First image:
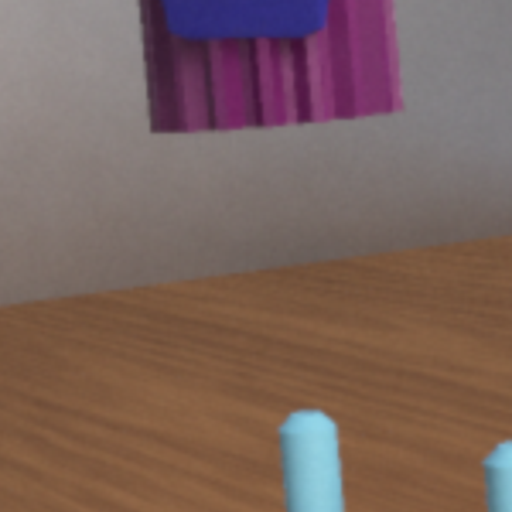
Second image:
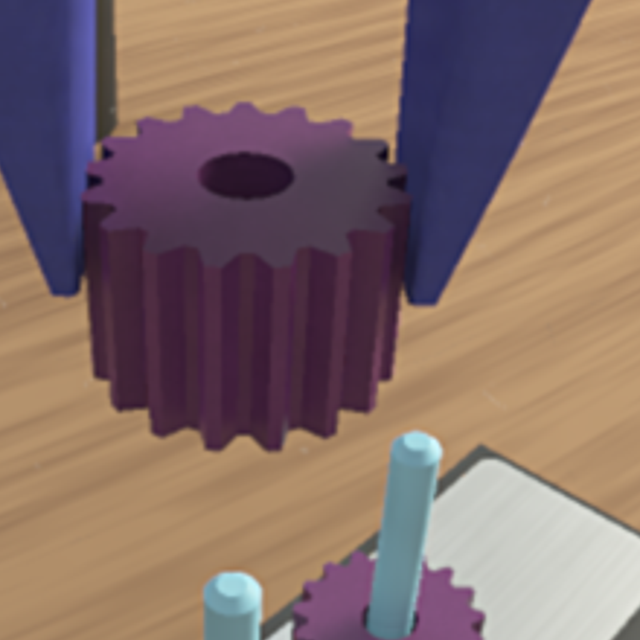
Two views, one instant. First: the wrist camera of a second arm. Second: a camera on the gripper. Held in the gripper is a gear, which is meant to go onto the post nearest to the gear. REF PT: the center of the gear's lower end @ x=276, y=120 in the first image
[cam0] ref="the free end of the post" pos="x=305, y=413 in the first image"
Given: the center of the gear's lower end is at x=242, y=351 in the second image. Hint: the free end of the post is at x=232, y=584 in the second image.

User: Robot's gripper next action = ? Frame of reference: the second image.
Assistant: It's lined up and straight, so slide it straight on.
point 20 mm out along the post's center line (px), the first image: x=289, y=237
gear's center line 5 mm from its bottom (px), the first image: x=272, y=76
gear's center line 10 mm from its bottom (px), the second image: x=244, y=261
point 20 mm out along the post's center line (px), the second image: x=234, y=453
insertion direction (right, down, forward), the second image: [0.00, 0.87, 0.49]
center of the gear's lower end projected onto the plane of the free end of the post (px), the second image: x=237, y=586
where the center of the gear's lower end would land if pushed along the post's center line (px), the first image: x=303, y=414
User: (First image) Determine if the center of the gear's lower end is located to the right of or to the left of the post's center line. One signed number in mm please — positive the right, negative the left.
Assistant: 0
